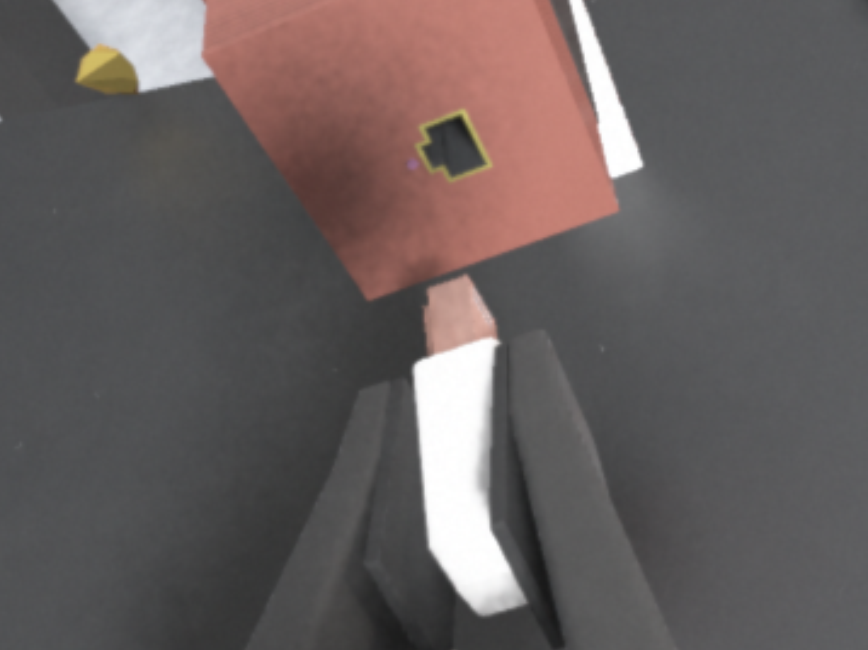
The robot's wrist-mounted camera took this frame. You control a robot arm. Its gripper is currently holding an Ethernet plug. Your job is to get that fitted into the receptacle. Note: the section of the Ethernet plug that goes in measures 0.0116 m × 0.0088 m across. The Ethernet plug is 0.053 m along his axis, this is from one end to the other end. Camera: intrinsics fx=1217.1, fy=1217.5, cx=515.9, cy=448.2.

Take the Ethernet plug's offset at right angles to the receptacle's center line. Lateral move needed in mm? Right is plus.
2.2 mm
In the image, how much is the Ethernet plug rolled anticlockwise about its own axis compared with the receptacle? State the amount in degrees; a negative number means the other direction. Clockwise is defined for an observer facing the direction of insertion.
0
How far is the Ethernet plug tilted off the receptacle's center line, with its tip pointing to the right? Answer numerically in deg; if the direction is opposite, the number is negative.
-1
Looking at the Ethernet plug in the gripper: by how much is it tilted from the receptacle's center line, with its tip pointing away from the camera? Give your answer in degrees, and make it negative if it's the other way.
-2
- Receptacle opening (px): (456, 146)
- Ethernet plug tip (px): (461, 304)
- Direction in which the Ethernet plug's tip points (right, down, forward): [-0.12, -0.79, 0.60]
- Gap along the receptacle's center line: 39.5 mm
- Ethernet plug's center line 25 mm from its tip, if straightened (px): (475, 426)
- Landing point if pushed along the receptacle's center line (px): (444, 147)
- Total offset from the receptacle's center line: 2.2 mm
